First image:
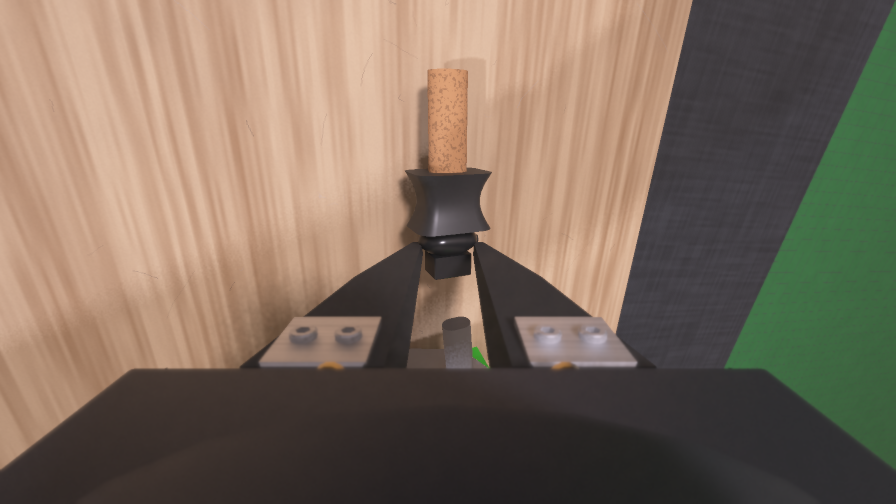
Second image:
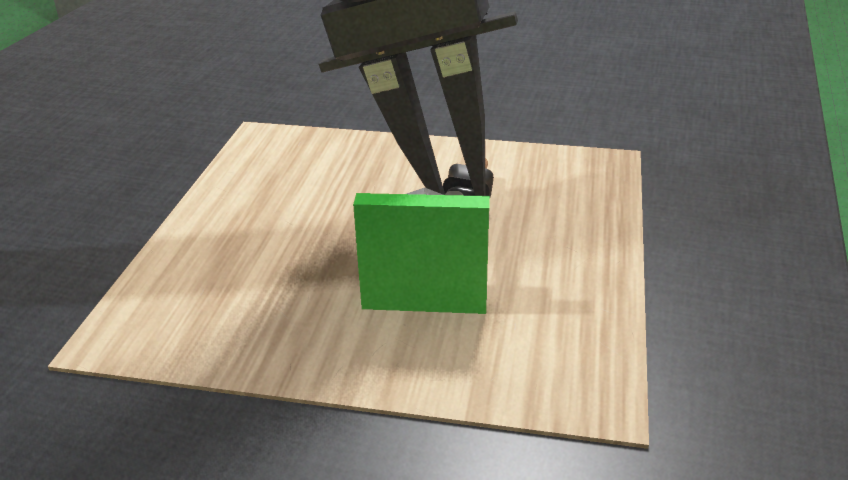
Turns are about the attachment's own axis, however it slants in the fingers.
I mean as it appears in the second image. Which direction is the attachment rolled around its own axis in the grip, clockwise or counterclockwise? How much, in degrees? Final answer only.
Clockwise, 22 deg
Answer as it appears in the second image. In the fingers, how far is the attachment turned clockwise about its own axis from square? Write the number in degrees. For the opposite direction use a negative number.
+22
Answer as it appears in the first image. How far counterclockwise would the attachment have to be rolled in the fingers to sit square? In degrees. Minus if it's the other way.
-22
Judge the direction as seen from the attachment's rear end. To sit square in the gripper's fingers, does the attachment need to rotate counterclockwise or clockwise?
Clockwise
